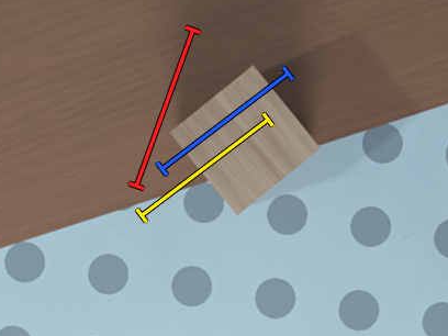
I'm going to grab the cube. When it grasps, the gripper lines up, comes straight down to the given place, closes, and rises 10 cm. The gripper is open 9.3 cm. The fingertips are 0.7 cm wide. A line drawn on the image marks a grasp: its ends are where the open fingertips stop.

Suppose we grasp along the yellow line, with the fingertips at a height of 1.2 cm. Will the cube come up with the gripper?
No
